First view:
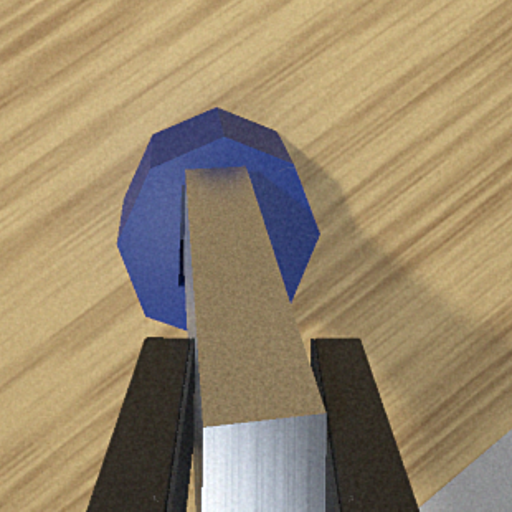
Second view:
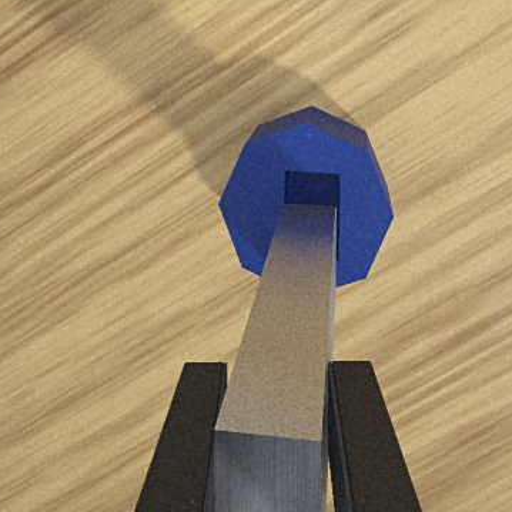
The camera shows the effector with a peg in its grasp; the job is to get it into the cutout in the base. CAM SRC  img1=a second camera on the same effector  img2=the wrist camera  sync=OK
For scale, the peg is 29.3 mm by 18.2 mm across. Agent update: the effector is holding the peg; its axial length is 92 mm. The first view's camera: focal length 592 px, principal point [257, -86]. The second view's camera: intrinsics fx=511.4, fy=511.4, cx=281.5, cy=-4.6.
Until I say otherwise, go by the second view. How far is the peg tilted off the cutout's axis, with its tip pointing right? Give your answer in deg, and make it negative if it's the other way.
0
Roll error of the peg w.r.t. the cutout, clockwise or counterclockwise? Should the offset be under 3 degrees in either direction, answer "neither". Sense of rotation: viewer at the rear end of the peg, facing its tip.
neither
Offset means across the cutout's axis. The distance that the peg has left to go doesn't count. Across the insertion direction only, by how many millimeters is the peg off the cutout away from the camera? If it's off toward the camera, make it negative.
+8.3 mm
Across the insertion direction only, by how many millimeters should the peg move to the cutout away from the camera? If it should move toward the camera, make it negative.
-8.3 mm
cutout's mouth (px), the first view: [212, 234]
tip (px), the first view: [215, 217]
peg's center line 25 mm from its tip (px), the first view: [222, 263]
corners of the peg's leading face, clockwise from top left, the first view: [185, 169], [245, 166], [245, 264], [184, 269]
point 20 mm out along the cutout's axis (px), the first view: [218, 272]
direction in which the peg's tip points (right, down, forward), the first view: [-0.15, 0.02, 0.99]
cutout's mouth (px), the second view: [311, 215]
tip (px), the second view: [309, 246]
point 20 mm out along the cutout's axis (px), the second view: [306, 241]
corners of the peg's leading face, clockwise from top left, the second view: [283, 203], [335, 206], [335, 290], [283, 286]
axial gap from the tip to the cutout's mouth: 6.0 mm
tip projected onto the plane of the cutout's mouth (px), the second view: [310, 238]
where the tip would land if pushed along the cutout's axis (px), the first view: [213, 207]
